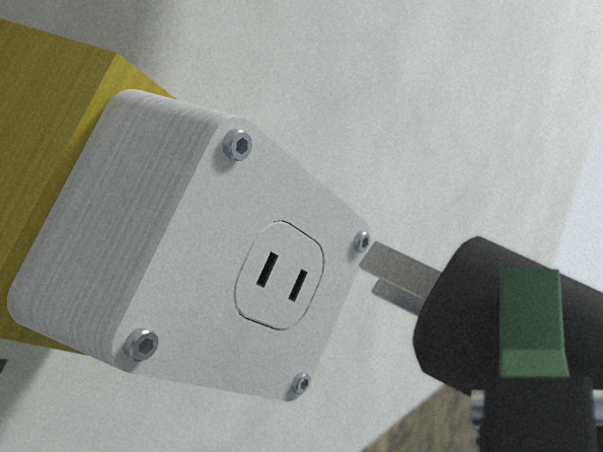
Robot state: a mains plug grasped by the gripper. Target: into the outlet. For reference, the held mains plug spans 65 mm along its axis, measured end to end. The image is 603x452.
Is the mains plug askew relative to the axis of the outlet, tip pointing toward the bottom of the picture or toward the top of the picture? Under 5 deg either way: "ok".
Up

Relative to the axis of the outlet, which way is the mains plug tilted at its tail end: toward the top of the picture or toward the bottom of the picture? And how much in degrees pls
Down, 7.0 deg

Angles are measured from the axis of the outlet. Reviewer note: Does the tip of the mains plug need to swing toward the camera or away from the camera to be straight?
The tip needs to swing 7.3° away from the camera.

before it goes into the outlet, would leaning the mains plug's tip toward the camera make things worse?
yes

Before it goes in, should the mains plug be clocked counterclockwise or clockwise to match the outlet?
counterclockwise

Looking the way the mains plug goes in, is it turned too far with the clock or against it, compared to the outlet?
With it

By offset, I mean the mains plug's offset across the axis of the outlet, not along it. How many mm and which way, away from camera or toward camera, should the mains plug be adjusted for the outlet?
6.6 mm away from the camera.

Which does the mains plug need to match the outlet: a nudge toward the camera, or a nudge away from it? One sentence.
It needs a nudge away from the camera.

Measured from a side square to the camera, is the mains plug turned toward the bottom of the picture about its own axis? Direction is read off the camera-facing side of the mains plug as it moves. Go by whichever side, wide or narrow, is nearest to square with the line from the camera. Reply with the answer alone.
No

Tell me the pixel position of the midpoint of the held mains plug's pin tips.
(372, 267)

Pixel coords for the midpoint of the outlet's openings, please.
(283, 277)

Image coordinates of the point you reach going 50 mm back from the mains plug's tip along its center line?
(592, 374)

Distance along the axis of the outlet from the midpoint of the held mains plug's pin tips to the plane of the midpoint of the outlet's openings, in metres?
0.0243 m

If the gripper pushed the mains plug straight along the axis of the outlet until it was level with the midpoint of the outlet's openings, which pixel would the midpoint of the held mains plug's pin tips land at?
(278, 236)

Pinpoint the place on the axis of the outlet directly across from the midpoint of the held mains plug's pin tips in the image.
(373, 309)

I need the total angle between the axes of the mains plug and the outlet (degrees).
10.1 deg
